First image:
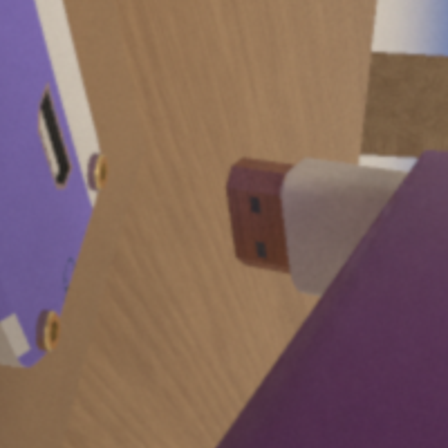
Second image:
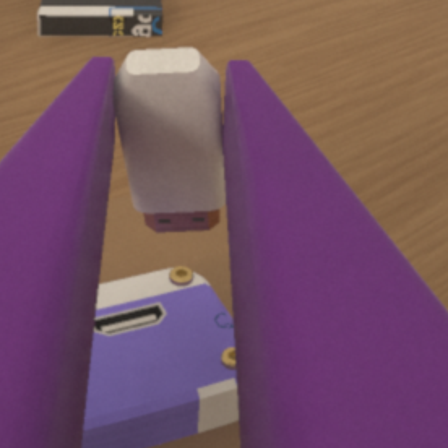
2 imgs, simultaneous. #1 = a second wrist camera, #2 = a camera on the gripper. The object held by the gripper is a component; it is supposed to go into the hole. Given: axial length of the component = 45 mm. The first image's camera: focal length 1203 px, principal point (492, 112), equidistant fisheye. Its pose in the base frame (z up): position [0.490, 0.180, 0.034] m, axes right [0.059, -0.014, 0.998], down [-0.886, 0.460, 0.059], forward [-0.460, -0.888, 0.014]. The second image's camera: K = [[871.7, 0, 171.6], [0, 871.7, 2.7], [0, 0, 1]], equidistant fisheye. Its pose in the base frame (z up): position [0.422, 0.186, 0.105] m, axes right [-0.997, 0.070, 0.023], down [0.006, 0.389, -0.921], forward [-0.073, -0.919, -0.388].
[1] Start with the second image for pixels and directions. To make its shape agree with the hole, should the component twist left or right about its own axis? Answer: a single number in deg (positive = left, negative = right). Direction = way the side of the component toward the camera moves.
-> -23
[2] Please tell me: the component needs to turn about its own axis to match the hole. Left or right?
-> right
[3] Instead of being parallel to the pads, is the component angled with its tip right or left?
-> right
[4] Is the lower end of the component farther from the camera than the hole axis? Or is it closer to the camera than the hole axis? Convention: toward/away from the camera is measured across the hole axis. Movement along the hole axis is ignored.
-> farther
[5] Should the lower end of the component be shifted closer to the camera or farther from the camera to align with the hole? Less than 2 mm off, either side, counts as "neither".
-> closer
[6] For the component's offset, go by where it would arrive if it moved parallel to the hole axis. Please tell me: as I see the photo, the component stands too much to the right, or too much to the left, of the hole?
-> Too much to the right
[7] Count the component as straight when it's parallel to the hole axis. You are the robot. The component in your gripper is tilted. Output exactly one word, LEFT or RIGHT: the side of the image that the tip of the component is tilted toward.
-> RIGHT
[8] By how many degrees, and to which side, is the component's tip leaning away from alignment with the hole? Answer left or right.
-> 6 degrees, right
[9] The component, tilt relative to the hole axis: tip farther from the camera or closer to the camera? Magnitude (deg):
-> farther, 20°
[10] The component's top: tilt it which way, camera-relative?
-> Away from the camera.
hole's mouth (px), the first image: (53, 143)
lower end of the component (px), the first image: (238, 214)
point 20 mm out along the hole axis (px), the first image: (209, 153)
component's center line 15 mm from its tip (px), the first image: (343, 232)
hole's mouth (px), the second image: (129, 320)
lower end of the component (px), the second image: (182, 222)
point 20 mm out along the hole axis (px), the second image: (128, 243)
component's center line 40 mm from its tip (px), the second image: (165, 81)
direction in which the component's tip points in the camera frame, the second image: [0.08, 0.73, 0.68]
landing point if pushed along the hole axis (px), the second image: (179, 309)
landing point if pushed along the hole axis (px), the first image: (69, 202)
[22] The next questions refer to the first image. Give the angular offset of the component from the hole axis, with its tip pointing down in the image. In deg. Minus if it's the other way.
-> -4
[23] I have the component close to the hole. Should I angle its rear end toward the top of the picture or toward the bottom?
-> Top
